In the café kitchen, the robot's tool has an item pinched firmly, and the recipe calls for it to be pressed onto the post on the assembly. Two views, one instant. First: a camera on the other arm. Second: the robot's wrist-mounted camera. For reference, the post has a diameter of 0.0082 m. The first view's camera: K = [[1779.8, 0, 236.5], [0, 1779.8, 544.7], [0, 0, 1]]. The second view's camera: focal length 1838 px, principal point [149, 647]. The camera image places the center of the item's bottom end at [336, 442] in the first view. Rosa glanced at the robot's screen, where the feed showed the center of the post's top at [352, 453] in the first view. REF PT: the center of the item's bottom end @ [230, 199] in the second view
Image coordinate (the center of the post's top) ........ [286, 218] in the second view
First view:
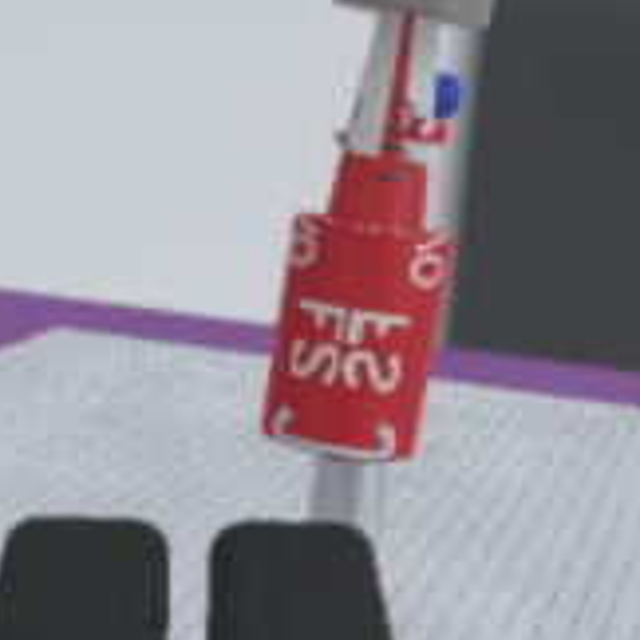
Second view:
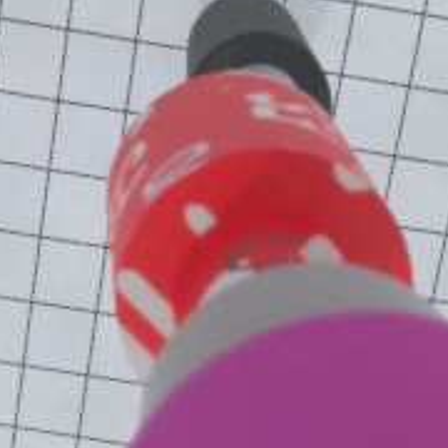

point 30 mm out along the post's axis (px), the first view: [381, 172]
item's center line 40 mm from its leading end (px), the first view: [402, 56]
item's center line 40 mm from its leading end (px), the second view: [300, 403]
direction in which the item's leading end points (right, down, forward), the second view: [-0.04, -0.46, 0.89]
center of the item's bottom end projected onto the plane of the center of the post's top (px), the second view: [230, 194]
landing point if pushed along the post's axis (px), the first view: [335, 460]
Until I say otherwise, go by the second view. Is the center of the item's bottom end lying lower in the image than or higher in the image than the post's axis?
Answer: higher
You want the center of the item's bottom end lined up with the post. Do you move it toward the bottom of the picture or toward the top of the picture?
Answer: down
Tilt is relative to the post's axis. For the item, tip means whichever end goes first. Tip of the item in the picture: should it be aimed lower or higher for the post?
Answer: lower
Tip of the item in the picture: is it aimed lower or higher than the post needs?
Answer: higher
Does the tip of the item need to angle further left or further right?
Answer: Further right
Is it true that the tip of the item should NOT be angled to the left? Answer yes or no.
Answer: yes
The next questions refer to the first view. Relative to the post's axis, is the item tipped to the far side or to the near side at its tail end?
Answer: far side
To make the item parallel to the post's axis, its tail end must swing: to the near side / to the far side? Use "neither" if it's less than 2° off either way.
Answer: near side
